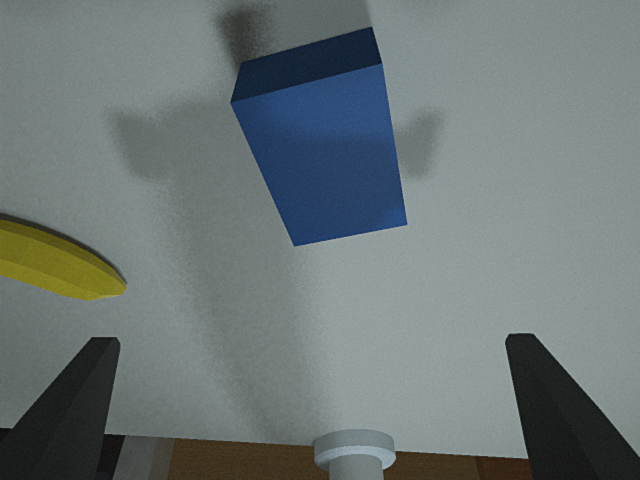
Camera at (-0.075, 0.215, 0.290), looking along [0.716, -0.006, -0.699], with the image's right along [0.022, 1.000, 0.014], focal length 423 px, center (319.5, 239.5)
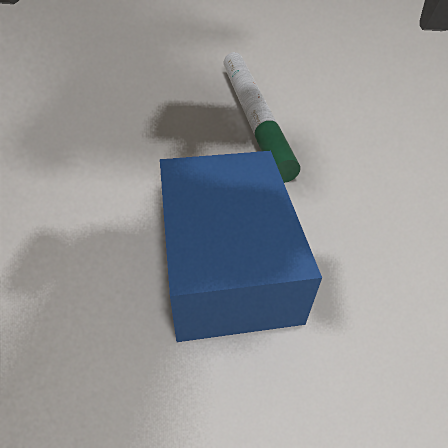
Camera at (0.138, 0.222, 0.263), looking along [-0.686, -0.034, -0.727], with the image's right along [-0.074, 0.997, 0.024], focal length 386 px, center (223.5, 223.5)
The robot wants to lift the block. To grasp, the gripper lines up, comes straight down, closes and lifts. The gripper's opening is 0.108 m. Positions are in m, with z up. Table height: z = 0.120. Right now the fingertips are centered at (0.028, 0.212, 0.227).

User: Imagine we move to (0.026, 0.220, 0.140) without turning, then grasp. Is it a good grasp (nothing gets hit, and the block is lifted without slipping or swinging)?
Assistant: Yes.
